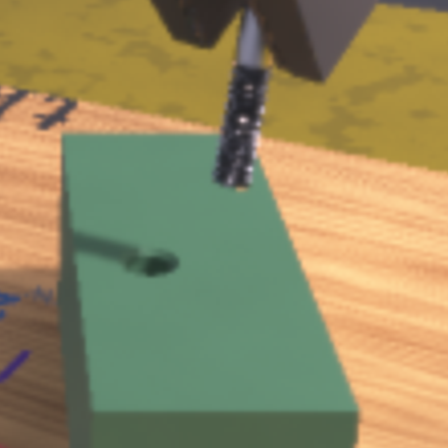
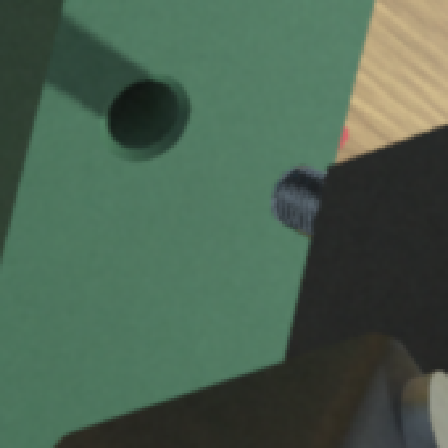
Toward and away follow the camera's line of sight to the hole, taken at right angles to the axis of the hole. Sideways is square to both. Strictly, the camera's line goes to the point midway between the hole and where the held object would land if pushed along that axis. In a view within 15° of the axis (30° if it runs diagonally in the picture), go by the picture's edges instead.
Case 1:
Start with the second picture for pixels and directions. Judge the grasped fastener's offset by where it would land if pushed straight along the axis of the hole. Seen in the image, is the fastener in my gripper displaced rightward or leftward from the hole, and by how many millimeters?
Rightward, 5.8 mm
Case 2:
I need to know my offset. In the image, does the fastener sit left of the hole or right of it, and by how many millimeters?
Right of it, 5.8 mm
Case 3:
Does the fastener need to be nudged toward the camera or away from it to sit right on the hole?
Toward it
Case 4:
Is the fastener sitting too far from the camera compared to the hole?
Yes
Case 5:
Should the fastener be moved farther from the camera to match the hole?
No
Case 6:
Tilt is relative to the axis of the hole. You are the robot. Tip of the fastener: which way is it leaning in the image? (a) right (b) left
b
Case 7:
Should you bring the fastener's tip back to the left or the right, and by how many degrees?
The right, 11.8°
